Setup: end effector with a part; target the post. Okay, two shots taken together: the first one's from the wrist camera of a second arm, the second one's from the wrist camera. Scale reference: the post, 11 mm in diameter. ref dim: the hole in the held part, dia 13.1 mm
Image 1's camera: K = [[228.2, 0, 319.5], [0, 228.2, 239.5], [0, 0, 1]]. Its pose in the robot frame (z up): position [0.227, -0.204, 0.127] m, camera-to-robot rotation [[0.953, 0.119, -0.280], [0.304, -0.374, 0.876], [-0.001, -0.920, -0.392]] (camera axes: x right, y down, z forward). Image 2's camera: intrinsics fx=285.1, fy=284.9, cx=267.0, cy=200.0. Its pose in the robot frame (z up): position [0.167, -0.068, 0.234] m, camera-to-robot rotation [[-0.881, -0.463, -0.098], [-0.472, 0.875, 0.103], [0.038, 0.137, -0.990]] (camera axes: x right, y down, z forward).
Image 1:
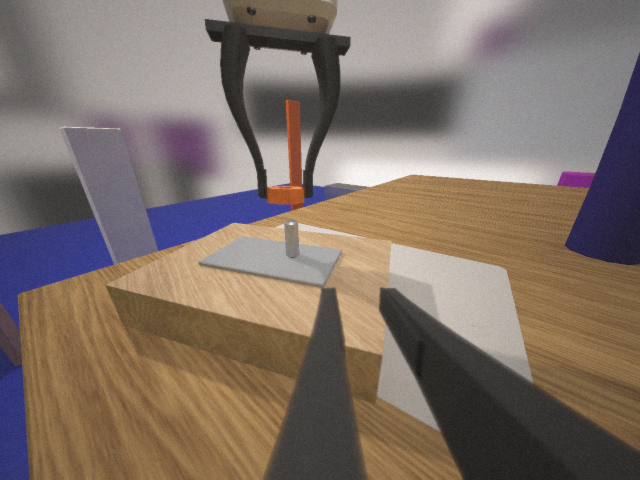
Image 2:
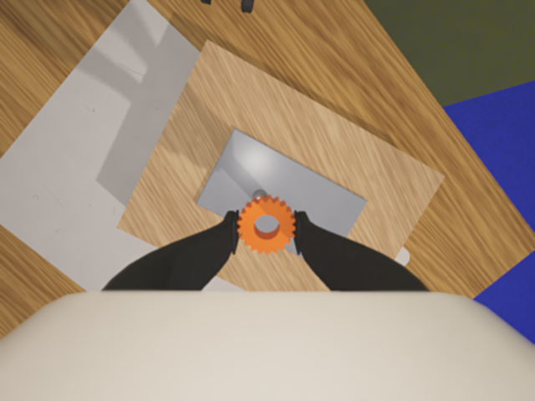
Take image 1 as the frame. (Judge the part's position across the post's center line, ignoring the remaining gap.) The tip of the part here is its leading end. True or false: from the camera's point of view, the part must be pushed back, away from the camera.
False

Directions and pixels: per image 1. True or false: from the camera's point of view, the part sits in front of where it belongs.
False
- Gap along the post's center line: 13.5 mm
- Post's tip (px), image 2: [260, 203]
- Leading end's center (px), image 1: [285, 201]
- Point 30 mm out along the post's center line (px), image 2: [261, 212]

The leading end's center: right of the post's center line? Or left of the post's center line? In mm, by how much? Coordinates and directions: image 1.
3.1 mm left

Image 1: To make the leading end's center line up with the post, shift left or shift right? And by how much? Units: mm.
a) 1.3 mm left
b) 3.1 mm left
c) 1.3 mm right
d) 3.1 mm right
d
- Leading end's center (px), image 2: [266, 220]

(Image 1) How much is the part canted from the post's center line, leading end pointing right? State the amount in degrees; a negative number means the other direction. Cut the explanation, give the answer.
-2

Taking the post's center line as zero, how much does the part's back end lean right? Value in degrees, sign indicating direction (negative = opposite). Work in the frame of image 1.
2
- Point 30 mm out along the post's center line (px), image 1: [288, 181]
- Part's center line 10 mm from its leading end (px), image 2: [266, 226]
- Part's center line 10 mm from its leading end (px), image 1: [285, 189]
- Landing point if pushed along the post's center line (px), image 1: [286, 218]
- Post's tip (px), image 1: [291, 220]
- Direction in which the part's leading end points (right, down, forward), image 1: [-0.02, 0.95, 0.30]
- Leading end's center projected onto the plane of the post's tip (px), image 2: [265, 216]
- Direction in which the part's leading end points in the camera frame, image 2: [0.00, -0.23, 0.97]
